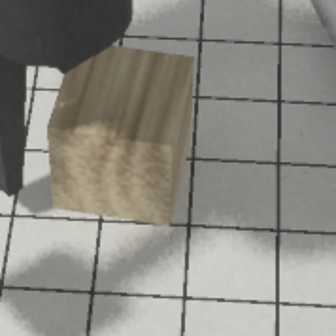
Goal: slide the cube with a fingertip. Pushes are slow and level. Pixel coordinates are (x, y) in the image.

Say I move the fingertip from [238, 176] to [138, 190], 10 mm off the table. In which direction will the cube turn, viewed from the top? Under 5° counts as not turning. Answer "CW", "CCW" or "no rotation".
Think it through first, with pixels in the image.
In the image, it goes mostly left.
The center of mass is at [122, 133]. Projected to the push's height, it's at [123, 156].
The push's line passes below the center of mass.
Pushing left, below the center of mass, turns it clockwise.
Answer: CW
